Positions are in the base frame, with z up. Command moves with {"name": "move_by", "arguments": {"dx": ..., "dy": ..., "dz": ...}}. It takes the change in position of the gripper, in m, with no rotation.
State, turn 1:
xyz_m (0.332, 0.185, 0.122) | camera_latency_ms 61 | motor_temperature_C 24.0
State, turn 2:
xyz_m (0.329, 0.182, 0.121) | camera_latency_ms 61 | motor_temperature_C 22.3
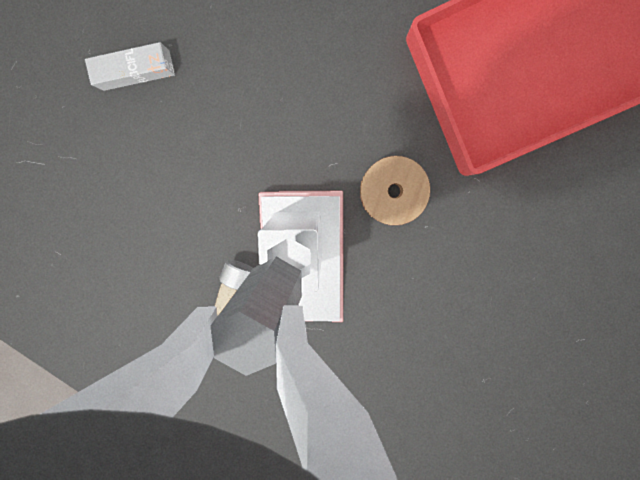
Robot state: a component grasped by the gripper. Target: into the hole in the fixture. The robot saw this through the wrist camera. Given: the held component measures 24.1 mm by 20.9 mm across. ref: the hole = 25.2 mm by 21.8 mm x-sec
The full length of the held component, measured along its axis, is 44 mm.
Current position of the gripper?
(0.329, 0.182, 0.121)
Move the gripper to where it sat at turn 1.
{"name": "move_by", "arguments": {"dx": 0.003, "dy": 0.003, "dz": 0.001}}
